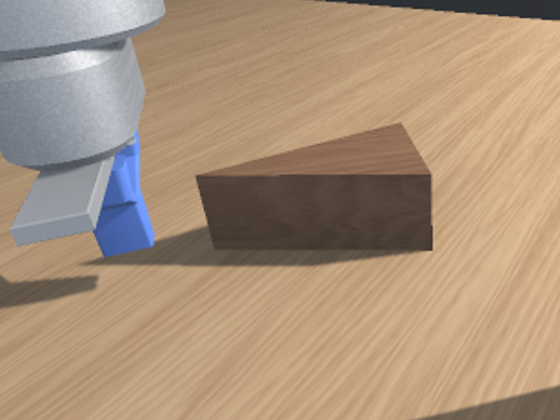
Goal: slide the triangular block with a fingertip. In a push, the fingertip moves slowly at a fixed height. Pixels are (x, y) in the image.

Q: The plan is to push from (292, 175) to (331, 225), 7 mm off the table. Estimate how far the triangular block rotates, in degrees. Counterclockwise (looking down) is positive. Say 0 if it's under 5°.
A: 44
